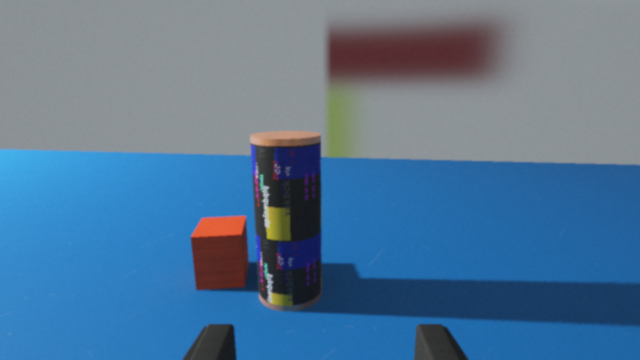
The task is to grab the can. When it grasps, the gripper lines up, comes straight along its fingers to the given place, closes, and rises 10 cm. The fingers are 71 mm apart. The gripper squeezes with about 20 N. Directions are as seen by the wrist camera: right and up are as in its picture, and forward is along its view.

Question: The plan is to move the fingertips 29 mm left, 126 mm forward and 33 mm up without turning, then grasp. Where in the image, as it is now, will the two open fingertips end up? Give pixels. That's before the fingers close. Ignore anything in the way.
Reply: (238, 221) and (331, 221)

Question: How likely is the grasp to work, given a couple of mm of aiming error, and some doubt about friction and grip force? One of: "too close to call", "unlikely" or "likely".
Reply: too close to call

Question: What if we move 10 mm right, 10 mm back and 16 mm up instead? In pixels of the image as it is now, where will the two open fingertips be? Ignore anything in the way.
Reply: (256, 312) and (450, 312)

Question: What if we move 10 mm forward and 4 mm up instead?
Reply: (242, 322) and (408, 322)

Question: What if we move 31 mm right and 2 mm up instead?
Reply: (313, 339) and (492, 339)
